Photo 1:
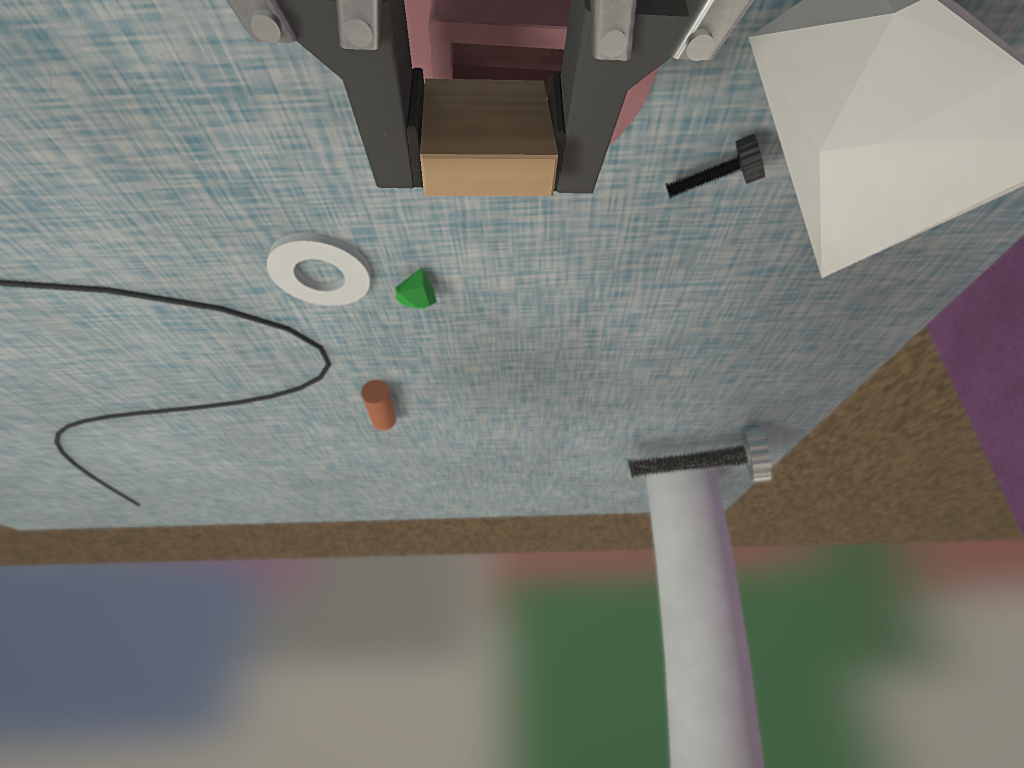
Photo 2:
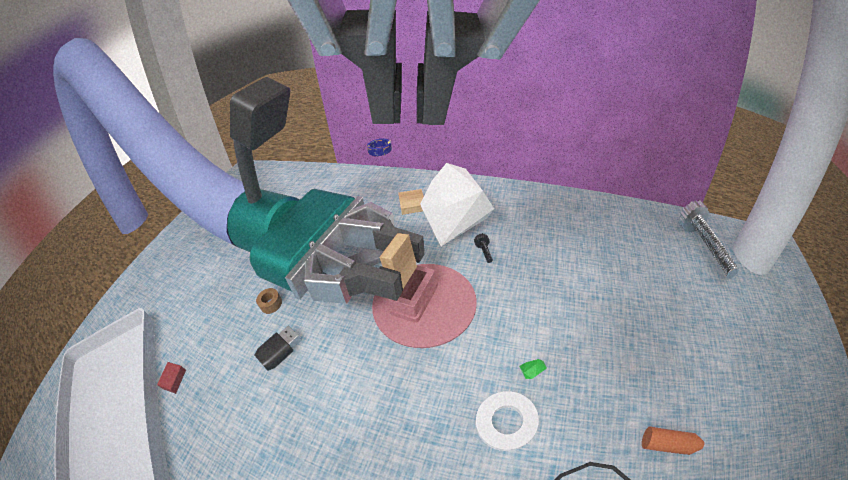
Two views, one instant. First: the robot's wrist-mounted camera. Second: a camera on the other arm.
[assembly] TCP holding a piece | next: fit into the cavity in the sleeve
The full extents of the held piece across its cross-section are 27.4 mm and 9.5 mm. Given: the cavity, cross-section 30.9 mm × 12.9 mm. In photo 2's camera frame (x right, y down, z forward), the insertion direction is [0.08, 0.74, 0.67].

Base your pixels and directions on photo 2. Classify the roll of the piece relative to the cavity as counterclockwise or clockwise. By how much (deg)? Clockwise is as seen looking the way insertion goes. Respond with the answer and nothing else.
1° counterclockwise

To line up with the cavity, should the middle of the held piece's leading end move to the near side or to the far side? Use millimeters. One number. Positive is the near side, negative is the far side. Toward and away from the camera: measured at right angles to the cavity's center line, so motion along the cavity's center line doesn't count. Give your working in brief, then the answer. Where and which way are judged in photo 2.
Photo 2: leading end at (404, 277), cavity at (411, 283)
Photo 1: leading end at (484, 99), cavity at (511, 72)
Let g be the gap along the axis, d the offset away from photo 2's camera, and s the offset to the right in photo 2
s ≈ -5.0 mm
In photo 2 it looks 5.3 mm out along the axis: 0.66 g + 0.75 d + 0.01 s = 5.3
In photo 1 it looks 5.4 mm out along the axis: 0.52 g - 0.4 d + 0.75 s = 5.4
Solving: g = 13.8 mm, d = -5.0 mm
Final answer: -5.0

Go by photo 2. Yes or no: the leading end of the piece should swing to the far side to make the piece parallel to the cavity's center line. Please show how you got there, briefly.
If it were straight, the piece would be seen about 42° from end-on
It's seen about 48° from end-on
Its rear end leans 48 - 42 = 6° to the far side, so its leading end points to the near side
Final answer: Yes

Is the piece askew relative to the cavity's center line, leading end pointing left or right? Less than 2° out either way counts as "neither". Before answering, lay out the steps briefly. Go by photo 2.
Leading end at (404, 277)
30 mm back along its center line: (395, 247)
If it were straight, that would be at (399, 249)
The difference has a component of 3.7 px left
At about 1.43 px/mm, that's 3.7 / 1.43 = 2.6 mm
Its rear end leans asin(2.6 / 30) = 5° that way, so its leading end points right
Final answer: Right
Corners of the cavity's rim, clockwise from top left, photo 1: (449, 42), (576, 50), (567, 99), (451, 93)
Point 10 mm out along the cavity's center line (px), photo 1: (512, 96)
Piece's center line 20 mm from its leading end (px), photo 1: (487, 145)
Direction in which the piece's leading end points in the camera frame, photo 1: [-0.06, -0.81, 0.59]
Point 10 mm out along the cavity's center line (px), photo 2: (410, 275)
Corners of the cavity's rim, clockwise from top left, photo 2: (412, 268), (427, 272), (410, 300), (395, 295)
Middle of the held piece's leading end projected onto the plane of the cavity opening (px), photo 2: (406, 289)
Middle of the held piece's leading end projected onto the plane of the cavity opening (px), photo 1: (484, 64)

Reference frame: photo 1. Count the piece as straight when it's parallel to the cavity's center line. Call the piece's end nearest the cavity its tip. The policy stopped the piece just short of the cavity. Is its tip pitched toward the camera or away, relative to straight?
Its tip is pitched away from the camera.

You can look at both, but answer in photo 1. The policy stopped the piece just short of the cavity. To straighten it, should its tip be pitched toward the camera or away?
Its tip should be pitched toward the camera.
